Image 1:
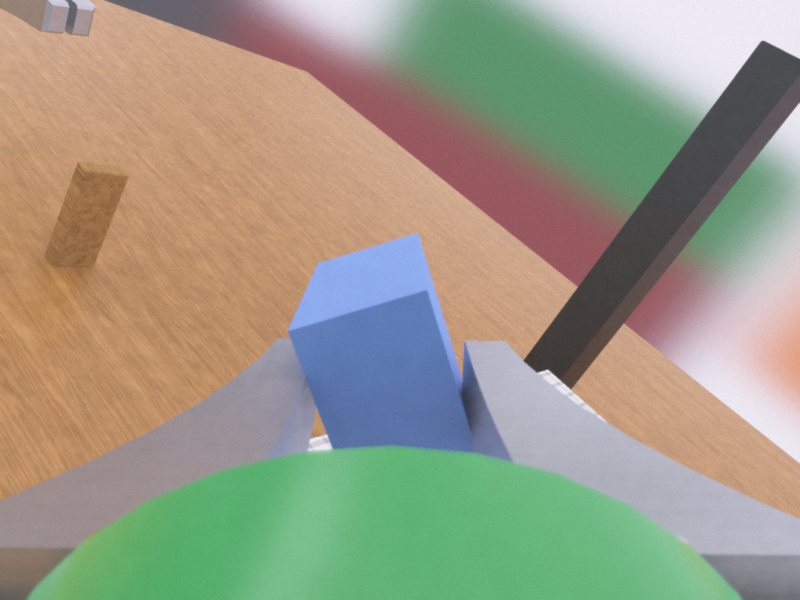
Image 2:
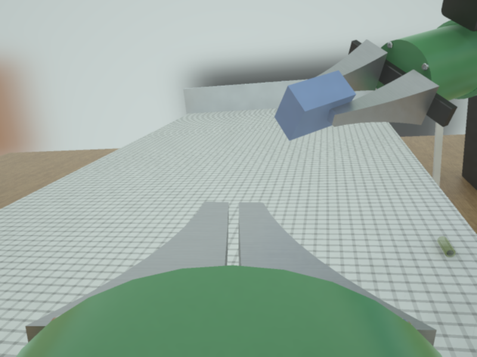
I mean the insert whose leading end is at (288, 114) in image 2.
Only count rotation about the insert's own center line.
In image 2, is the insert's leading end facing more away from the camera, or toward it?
toward

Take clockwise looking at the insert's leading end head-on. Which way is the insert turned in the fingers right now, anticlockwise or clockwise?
clockwise

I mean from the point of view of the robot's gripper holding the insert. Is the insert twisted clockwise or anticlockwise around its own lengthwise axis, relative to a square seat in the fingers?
anticlockwise
